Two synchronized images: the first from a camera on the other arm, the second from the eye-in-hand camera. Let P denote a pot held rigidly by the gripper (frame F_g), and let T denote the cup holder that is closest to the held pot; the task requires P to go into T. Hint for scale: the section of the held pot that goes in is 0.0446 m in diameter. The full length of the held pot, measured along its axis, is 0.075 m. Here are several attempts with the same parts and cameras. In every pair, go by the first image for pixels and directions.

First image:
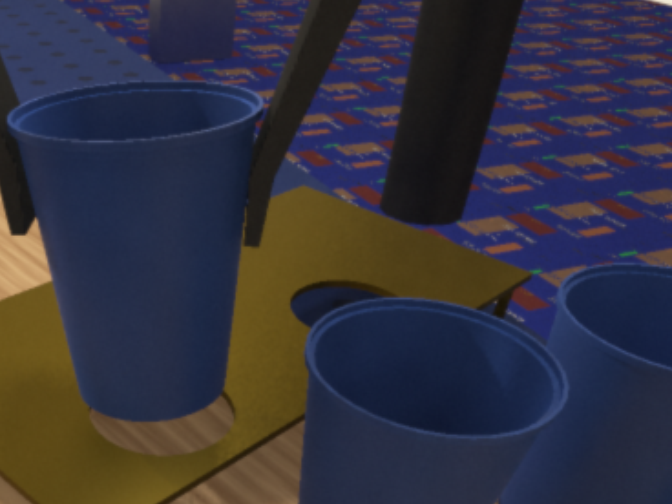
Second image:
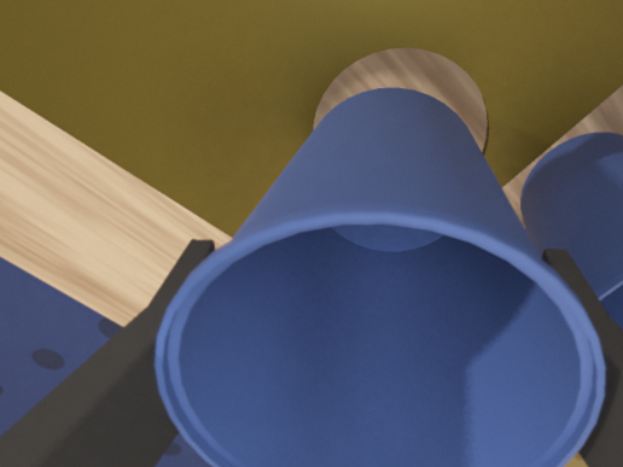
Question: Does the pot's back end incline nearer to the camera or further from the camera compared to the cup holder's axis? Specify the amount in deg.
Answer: Further, 4°
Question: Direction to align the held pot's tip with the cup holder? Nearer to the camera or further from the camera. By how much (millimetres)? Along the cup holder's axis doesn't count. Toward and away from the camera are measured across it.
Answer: Further, 3.8 mm
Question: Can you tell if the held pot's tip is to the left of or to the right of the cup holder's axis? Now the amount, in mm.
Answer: Left, 3.4 mm
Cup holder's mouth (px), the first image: [162, 408]

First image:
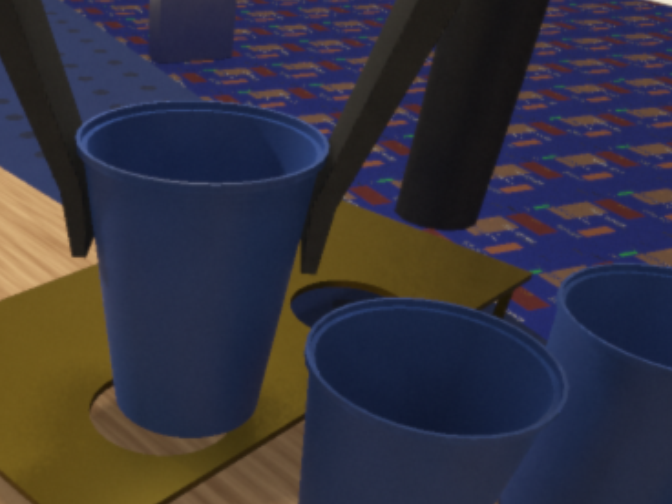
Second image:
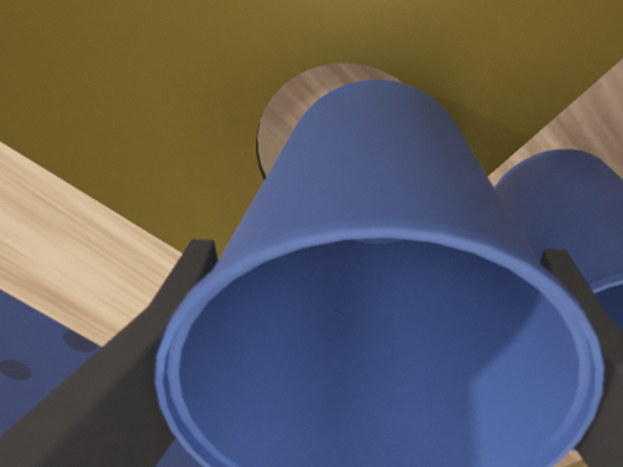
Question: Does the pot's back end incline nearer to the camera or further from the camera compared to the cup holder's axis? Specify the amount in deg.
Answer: 0°
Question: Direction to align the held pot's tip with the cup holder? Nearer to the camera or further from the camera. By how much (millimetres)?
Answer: Further, 0.9 mm
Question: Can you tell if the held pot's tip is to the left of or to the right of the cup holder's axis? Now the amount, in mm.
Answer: Right, 7.5 mm
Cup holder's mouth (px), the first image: [162, 408]

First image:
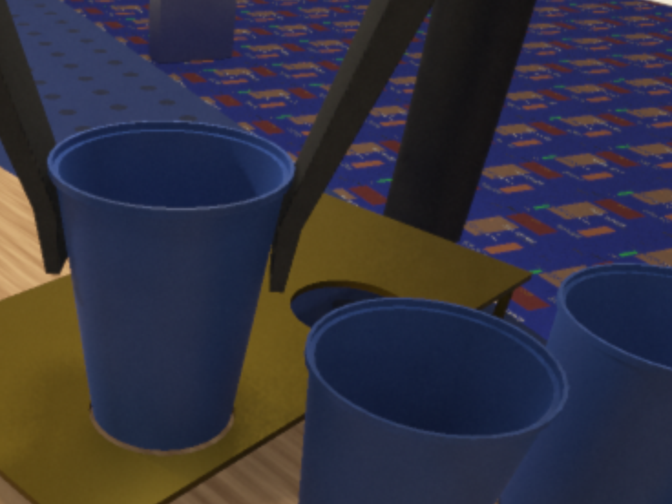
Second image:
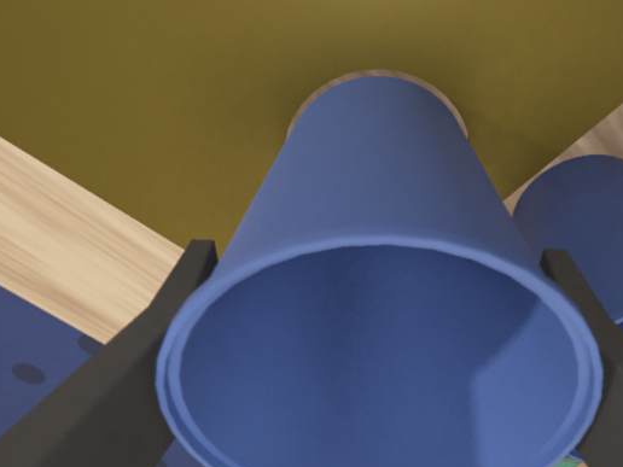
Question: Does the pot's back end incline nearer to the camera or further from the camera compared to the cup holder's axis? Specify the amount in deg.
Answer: 0°
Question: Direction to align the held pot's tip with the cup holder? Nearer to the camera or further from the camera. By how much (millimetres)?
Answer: 0.0 mm
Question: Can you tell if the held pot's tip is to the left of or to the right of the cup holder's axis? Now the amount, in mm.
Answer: 0.0 mm
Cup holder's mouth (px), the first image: [162, 408]

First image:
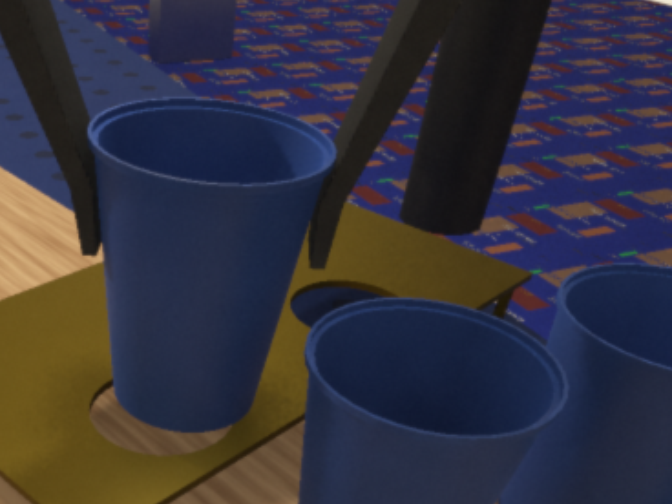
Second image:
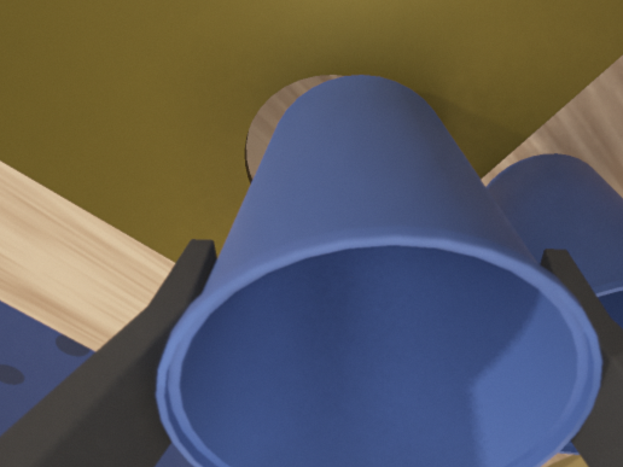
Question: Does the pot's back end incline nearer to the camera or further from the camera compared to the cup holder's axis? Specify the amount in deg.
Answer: 0°
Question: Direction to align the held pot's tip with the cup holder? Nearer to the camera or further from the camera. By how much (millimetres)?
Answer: Nearer, 2.7 mm
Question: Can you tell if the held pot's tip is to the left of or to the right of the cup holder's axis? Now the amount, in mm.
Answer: Right, 6.7 mm
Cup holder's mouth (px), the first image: [162, 408]

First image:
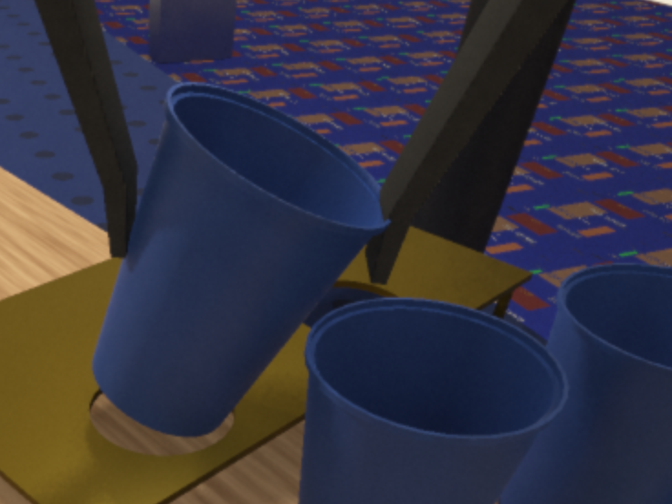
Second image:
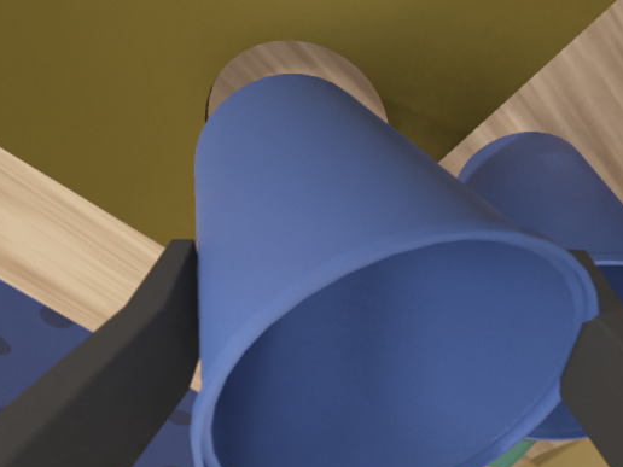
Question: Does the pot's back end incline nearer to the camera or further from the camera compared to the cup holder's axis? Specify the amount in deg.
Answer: Nearer, 2°
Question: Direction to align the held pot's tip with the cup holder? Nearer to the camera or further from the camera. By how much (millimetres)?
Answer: Further, 2.5 mm
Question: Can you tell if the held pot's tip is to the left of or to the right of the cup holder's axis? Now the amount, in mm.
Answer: Left, 0.8 mm
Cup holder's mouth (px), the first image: [162, 408]

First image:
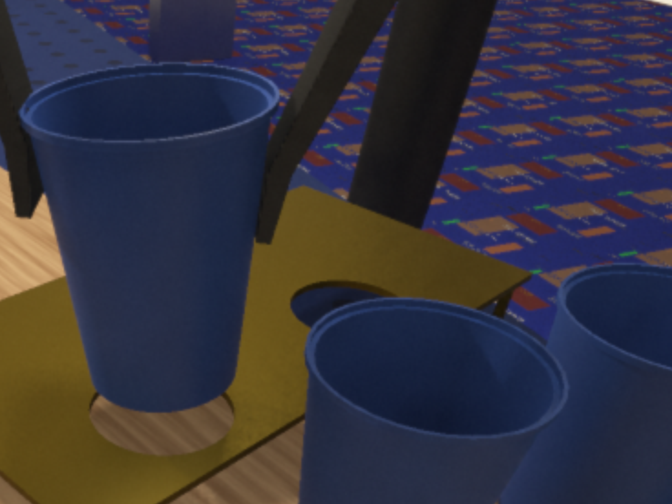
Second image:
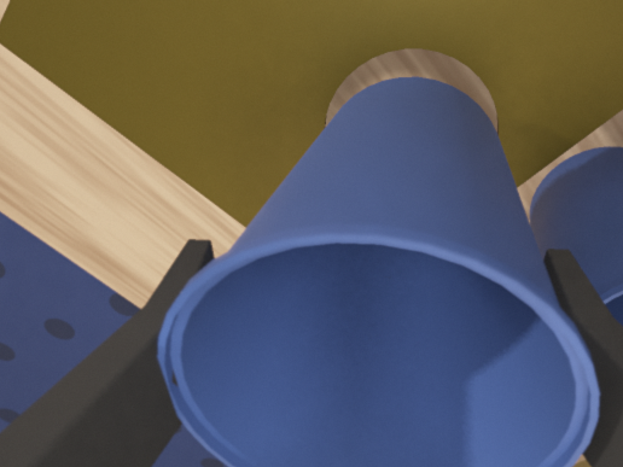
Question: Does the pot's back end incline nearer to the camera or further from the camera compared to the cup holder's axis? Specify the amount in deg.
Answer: 0°
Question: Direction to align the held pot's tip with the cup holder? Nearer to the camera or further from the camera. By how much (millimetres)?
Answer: Further, 0.4 mm
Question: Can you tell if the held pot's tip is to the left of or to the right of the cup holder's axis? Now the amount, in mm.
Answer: 0.0 mm
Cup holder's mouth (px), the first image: [162, 408]
